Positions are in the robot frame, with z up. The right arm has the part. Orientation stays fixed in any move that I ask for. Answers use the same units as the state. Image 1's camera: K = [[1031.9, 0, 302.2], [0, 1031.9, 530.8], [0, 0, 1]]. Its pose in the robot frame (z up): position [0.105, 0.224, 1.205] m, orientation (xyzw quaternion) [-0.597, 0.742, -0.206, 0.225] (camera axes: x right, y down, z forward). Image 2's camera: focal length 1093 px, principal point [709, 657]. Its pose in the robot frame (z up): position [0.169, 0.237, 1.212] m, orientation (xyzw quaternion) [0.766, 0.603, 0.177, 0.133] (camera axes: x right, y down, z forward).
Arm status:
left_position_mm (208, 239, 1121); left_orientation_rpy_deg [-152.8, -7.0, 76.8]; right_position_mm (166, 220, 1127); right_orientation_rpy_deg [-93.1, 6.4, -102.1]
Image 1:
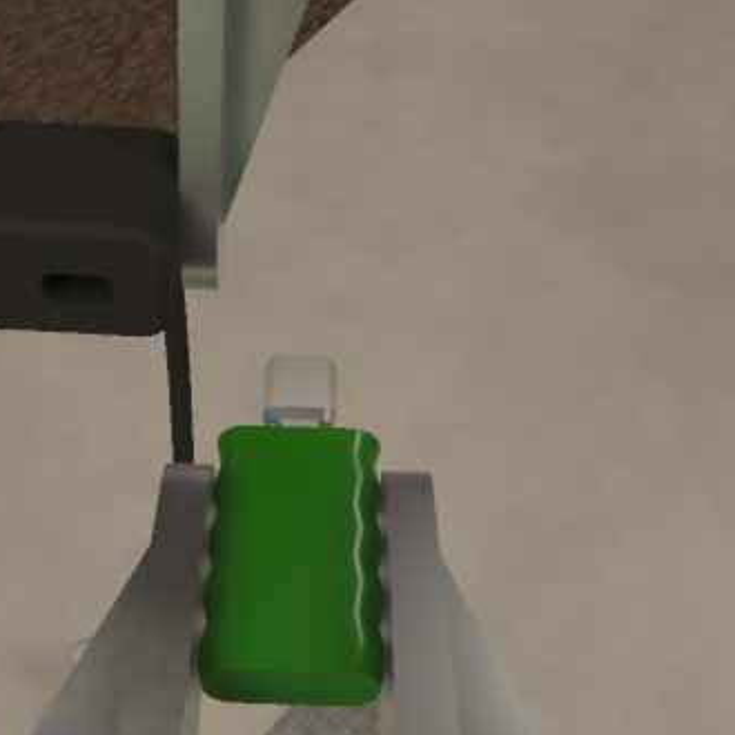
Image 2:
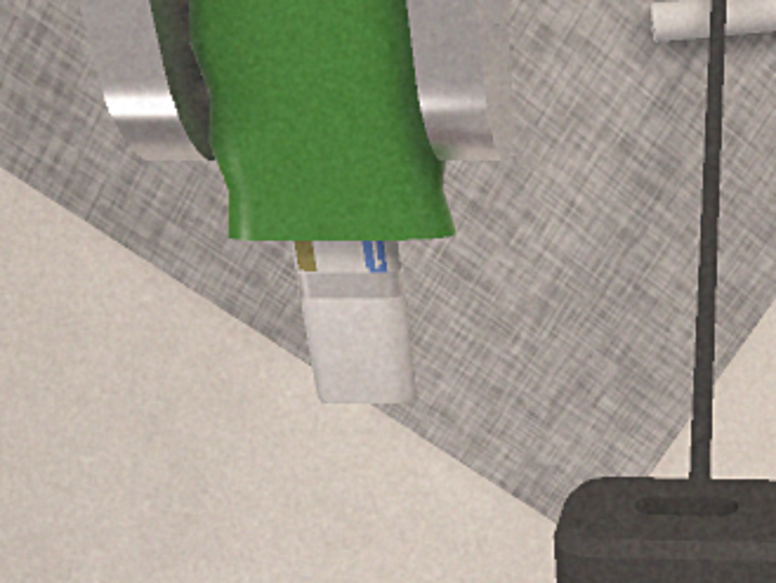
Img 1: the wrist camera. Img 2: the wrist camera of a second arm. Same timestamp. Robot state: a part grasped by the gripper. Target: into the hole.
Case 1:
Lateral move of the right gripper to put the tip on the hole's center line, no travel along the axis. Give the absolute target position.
(172, 243, 1133)
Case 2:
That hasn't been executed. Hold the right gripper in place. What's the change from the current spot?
(0, 0, 0)
